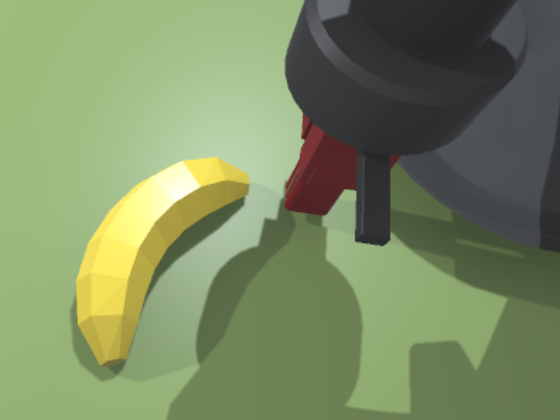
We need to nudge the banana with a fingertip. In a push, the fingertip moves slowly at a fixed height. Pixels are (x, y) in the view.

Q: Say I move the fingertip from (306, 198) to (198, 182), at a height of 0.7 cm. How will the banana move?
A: It slides, and turns counterclockwise by about 20° (seen from above).
